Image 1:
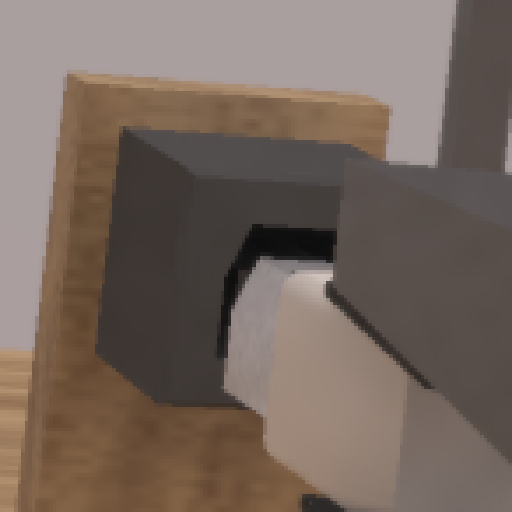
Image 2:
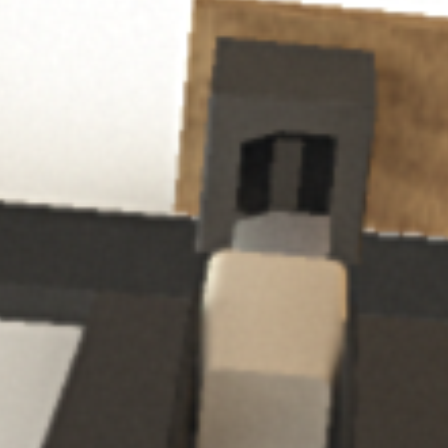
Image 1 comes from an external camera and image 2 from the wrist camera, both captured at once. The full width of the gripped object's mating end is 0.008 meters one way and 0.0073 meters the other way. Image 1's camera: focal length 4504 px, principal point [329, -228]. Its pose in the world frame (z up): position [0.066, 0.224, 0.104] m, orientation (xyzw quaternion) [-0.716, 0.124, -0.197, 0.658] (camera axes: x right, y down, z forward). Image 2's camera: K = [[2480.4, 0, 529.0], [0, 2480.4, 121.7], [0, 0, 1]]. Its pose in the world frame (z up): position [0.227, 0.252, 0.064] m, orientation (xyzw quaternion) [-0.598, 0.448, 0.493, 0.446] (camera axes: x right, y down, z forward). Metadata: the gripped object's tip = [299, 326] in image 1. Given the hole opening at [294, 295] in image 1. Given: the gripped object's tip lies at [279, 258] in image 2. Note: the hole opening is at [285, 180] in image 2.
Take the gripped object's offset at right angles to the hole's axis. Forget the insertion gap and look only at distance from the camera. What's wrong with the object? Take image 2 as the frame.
Too far from the camera.

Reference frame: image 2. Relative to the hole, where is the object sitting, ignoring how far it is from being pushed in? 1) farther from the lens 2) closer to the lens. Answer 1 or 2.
1

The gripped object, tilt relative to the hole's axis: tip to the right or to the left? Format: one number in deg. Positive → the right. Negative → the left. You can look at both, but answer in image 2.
1.2

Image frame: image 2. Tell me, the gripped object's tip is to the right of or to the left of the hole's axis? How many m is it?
0.000 m
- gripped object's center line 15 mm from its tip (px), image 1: [387, 380]
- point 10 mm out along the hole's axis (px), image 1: [348, 331]
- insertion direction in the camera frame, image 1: [-0.31, -0.09, 0.95]
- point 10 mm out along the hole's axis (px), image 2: [283, 225]
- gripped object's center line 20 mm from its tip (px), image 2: [268, 366]
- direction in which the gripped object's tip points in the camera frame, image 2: [-0.06, -0.33, 0.94]
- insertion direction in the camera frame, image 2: [-0.08, -0.34, 0.94]
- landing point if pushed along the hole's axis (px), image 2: [281, 212]
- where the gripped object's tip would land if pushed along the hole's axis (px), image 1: [247, 290]

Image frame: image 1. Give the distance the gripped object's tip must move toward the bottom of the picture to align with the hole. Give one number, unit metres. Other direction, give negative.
0.000

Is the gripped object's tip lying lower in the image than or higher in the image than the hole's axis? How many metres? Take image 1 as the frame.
0.000 m
